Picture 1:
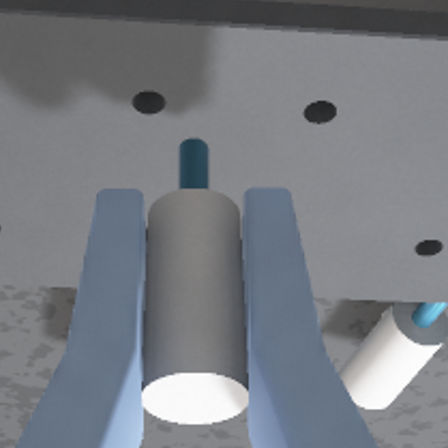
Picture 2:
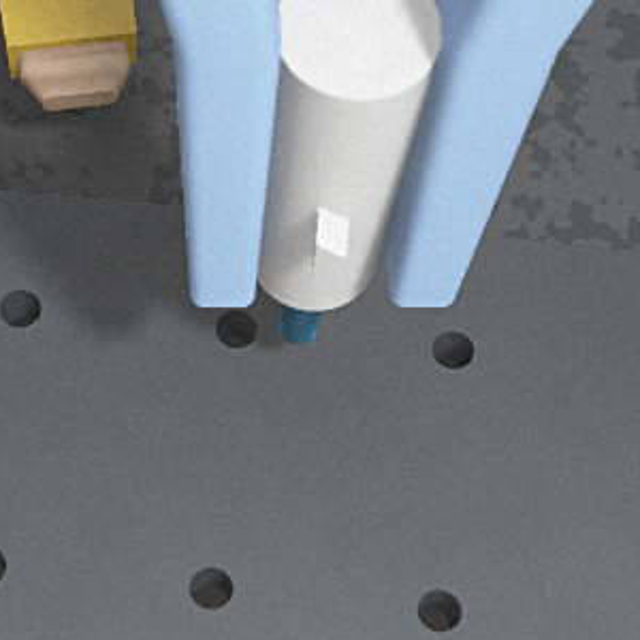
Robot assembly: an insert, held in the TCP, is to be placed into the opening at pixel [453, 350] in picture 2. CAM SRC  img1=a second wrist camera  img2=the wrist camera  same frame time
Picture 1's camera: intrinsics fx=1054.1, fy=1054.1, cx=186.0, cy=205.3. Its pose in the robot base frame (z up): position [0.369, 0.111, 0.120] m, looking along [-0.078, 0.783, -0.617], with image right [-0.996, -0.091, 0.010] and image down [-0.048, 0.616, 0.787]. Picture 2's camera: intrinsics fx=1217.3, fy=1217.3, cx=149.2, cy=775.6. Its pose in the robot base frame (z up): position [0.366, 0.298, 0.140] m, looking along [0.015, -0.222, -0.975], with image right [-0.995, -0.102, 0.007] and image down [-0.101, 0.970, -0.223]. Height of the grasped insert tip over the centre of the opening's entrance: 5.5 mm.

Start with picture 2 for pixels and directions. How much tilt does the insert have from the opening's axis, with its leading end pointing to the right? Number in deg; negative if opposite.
1
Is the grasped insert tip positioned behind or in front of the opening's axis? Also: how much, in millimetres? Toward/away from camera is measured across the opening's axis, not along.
6.7 mm in front
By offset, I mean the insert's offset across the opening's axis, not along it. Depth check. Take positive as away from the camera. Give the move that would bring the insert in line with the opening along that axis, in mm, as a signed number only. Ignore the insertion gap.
+6.7
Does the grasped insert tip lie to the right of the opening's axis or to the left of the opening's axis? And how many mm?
16.8 mm left
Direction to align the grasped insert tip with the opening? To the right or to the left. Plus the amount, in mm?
16.8 mm right
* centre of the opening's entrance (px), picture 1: [320, 112]
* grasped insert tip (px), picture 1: [193, 147]
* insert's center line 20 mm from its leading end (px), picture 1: [194, 265]
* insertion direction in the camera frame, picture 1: [-0.01, -0.79, 0.62]
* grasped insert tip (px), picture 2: [298, 328]
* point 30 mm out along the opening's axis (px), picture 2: [538, 157]
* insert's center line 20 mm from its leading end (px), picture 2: [323, 200]
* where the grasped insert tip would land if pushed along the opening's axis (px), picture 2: [292, 356]
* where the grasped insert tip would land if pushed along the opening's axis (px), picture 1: [193, 118]
